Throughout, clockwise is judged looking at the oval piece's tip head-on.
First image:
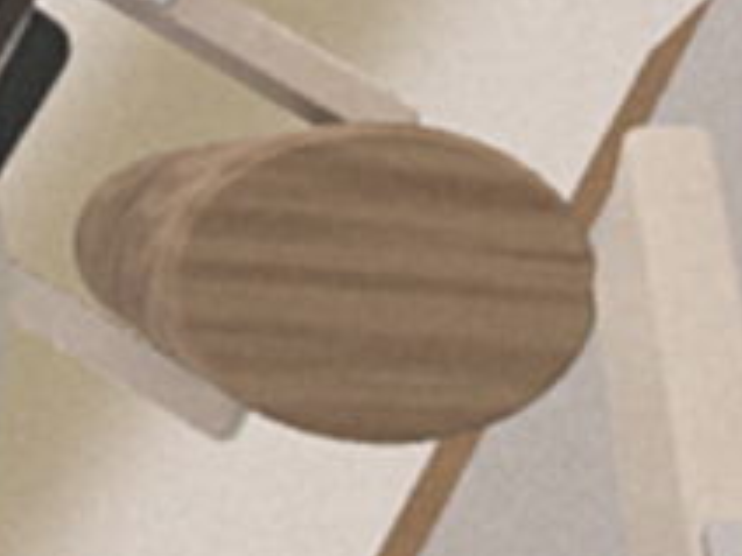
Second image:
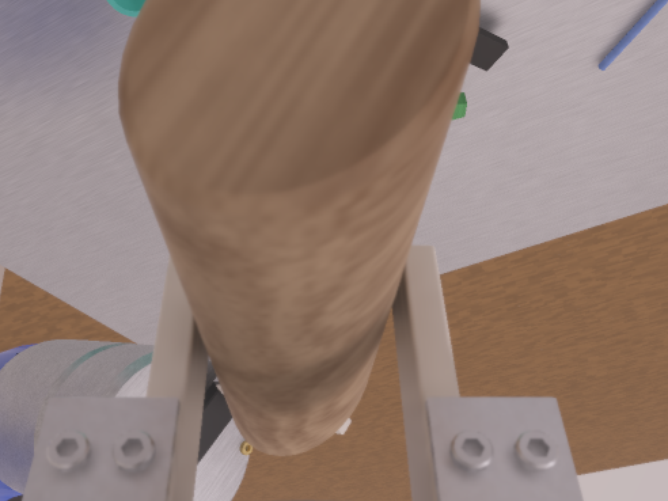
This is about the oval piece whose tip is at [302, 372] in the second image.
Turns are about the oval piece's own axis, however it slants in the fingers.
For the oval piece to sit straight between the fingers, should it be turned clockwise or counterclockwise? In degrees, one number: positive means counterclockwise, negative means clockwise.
-27.7
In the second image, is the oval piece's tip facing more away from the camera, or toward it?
Away
